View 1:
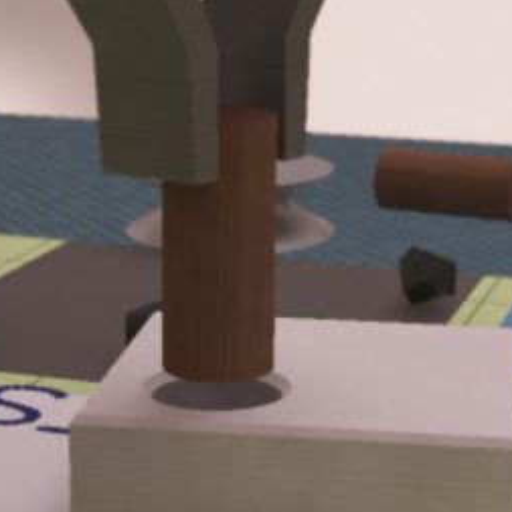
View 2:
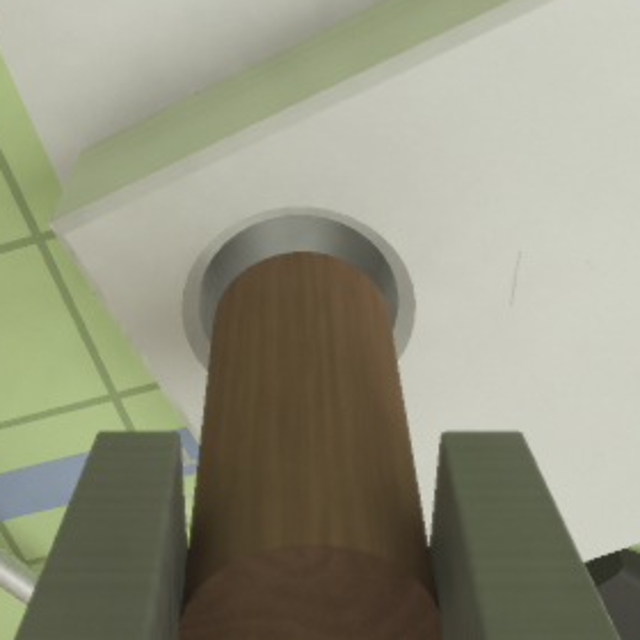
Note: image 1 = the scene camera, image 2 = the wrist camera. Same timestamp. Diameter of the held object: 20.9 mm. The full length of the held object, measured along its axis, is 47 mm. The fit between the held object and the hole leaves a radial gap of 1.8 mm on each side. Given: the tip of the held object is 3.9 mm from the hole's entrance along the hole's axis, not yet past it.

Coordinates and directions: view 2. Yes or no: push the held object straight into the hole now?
Yes. It's lined up and straight, so guide it straight in.
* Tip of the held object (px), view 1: [218, 365]
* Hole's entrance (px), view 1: [216, 386]
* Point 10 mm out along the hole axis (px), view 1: [217, 334]
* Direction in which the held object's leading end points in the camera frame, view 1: [-0.01, 0.98, 0.20]
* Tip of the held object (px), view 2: [302, 331]
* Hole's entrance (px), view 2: [298, 314]
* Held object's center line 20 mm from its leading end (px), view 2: [304, 433]
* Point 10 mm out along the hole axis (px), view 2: [299, 359]
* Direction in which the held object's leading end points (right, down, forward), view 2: [-0.01, -0.55, 0.84]
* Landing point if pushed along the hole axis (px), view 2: [301, 314]
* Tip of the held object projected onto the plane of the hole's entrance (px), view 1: [218, 385]
